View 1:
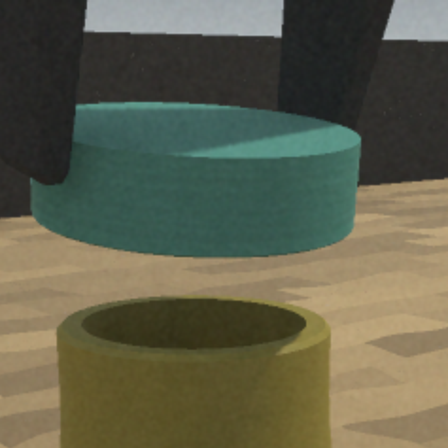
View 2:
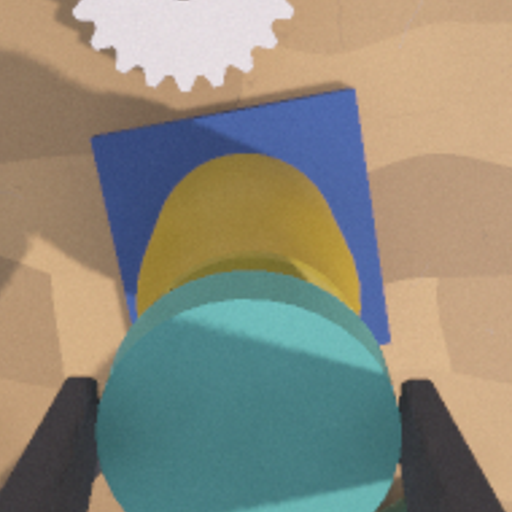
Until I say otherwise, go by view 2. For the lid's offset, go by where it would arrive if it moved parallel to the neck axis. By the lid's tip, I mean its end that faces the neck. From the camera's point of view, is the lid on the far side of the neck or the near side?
The far side

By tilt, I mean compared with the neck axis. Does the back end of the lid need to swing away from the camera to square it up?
No

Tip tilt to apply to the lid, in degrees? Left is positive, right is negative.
+1.6°
